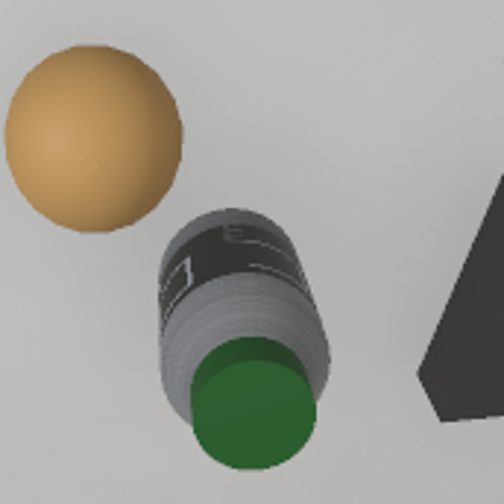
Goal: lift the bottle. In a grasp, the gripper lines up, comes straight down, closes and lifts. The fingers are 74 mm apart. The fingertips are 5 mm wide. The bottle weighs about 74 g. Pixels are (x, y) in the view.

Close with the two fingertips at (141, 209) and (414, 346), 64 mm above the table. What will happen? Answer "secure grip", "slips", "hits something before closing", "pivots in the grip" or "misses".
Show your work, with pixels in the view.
Way in: clear.
Between the pads: nothing. They close 2 mm to the side of it.
Answer: misses
